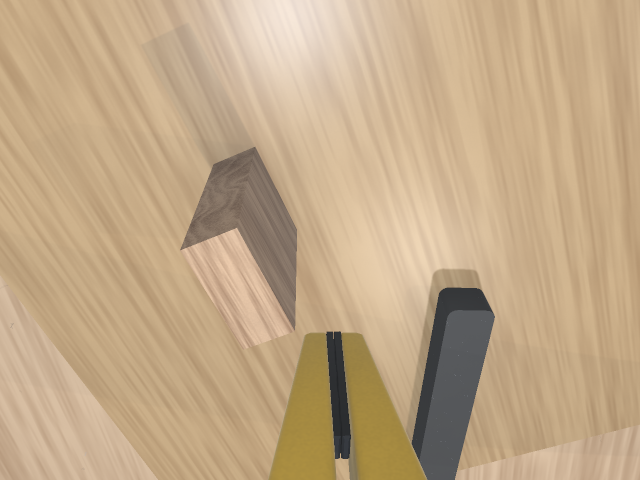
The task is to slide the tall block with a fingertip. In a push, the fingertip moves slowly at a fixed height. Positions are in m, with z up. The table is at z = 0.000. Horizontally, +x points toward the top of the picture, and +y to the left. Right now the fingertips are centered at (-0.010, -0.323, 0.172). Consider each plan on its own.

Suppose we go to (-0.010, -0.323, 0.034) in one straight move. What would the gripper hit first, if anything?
Nothing

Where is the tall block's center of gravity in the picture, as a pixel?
(249, 238)

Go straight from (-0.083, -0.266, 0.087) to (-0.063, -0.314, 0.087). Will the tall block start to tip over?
Yes.

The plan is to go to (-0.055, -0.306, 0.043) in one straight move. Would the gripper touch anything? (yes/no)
yes

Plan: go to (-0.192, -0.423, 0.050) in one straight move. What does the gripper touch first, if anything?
Nothing
